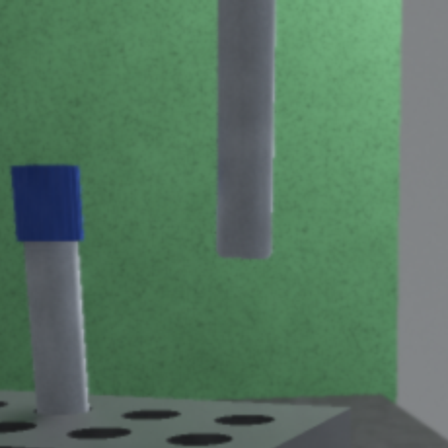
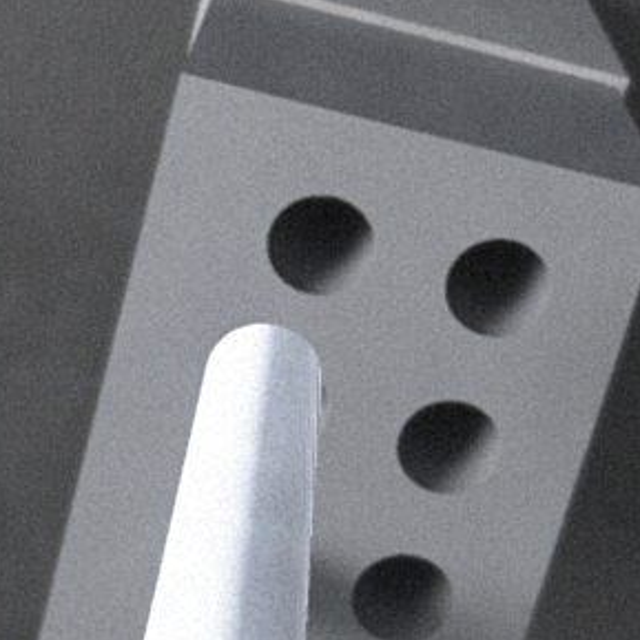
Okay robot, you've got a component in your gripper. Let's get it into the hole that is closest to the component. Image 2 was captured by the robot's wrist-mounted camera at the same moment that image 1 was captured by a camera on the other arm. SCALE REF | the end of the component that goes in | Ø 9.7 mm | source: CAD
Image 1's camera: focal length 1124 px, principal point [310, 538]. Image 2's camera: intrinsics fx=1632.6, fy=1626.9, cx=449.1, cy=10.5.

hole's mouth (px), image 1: [244, 419]
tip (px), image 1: [243, 257]
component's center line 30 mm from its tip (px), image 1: [245, 74]
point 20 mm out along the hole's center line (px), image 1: [241, 307]
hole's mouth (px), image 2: [320, 245]
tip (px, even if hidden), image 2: [265, 372]
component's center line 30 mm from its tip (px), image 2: [237, 562]
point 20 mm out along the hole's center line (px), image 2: [314, 331]
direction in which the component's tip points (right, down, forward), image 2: [-0.05, -0.21, 0.98]
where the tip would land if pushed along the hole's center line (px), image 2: [282, 244]
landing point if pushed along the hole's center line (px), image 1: [248, 416]
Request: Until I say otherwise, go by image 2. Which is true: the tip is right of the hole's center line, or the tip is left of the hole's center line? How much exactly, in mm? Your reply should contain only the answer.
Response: left, 3.9 mm
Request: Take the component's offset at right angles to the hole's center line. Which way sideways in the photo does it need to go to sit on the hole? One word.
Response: right
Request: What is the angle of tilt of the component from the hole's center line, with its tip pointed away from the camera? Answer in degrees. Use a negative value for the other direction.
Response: 2
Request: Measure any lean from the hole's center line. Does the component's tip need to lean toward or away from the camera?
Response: It needs to lean toward the camera.
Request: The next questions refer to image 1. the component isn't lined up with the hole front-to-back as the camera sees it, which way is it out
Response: back, away from the camera
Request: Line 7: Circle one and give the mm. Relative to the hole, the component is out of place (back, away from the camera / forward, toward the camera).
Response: Back, away from the camera, 3.8 mm
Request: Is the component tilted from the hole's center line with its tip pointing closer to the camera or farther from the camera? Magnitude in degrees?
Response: 0°
